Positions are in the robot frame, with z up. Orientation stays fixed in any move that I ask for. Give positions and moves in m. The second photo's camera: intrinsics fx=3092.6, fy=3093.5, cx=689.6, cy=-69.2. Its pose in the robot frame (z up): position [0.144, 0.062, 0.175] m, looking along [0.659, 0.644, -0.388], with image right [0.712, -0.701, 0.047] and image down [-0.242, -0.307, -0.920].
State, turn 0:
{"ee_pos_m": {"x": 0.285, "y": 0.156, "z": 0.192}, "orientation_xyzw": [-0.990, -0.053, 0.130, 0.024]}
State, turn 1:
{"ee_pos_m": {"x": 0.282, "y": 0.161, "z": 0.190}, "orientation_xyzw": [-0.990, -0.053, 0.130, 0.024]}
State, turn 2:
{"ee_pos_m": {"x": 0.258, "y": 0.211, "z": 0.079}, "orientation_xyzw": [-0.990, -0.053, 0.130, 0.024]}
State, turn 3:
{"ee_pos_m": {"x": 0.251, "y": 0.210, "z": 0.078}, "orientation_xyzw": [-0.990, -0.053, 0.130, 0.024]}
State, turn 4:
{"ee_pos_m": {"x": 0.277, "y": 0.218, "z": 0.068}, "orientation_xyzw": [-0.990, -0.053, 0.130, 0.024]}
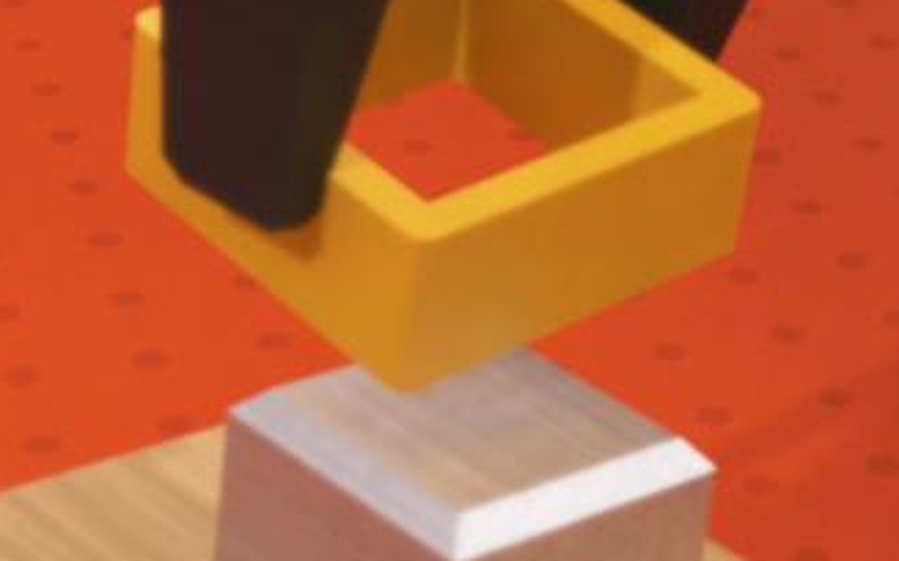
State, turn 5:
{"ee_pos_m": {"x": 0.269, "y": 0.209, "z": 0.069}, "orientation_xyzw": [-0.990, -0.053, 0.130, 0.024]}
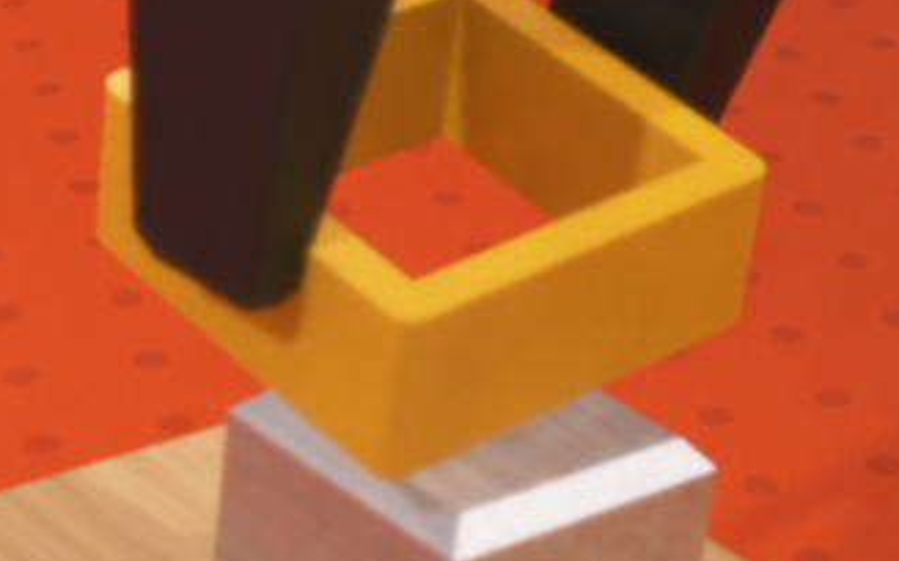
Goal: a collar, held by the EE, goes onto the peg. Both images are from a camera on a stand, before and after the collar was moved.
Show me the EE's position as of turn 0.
{"x": 0.285, "y": 0.156, "z": 0.192}
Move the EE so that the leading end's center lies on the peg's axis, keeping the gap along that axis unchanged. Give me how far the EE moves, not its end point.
{"x": 0.000, "y": -0.007, "z": 0.000}
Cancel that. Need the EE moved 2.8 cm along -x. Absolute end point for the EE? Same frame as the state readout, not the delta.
{"x": 0.241, "y": 0.209, "z": 0.069}
